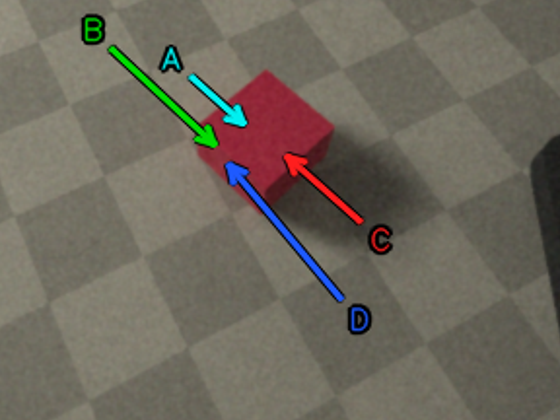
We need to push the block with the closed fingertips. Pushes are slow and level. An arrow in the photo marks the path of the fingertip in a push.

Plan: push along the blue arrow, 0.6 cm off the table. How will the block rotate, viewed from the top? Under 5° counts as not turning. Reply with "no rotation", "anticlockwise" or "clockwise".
clockwise
